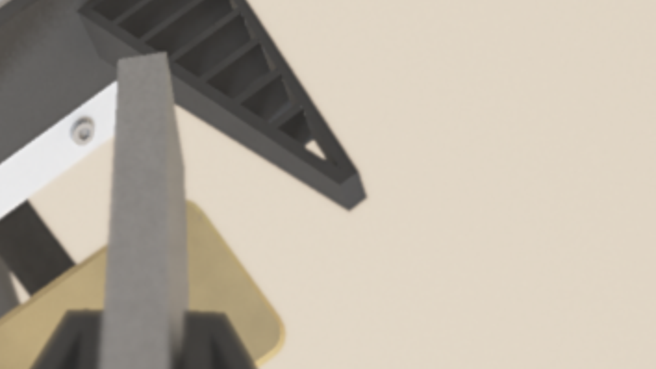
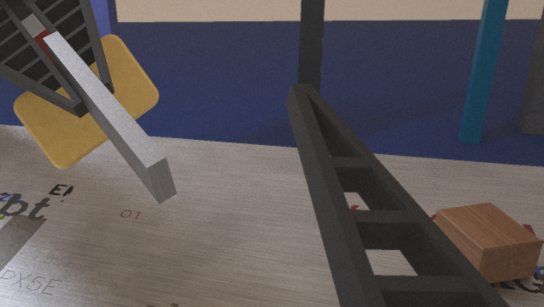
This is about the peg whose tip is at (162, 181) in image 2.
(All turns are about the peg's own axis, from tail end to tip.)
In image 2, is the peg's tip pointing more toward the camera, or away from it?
Toward
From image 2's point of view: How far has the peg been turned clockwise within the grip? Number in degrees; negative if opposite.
10
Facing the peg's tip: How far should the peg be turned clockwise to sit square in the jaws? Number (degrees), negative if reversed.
-10
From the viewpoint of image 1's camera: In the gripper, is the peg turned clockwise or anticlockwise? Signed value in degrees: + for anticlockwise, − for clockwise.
10
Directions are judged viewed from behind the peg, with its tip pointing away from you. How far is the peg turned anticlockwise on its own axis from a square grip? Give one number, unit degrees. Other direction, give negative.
10
